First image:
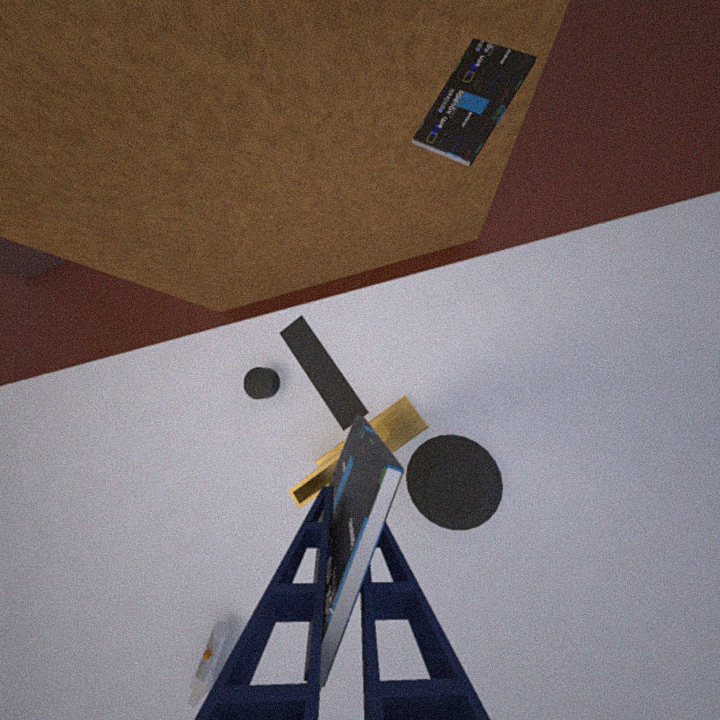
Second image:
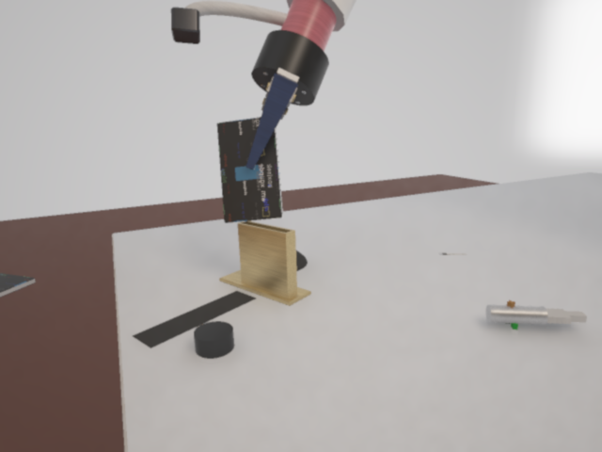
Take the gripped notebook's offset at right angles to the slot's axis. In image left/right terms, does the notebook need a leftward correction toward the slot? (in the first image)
Yes

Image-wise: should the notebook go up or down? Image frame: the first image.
Down

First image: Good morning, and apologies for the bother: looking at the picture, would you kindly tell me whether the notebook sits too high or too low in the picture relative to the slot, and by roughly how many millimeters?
Too high, by 11 mm

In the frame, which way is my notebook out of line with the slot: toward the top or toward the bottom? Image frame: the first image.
top

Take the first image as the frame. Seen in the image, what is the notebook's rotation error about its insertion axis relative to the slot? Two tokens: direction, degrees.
anticlockwise 32

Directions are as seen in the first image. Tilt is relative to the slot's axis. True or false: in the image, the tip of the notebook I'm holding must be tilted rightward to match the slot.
True

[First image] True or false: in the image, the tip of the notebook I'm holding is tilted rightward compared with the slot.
False

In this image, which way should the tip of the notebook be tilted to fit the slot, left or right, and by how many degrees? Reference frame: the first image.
Right, 18 degrees

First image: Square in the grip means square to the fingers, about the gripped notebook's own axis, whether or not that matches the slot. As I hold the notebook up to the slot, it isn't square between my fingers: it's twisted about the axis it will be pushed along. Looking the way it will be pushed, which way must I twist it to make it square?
Counterclockwise
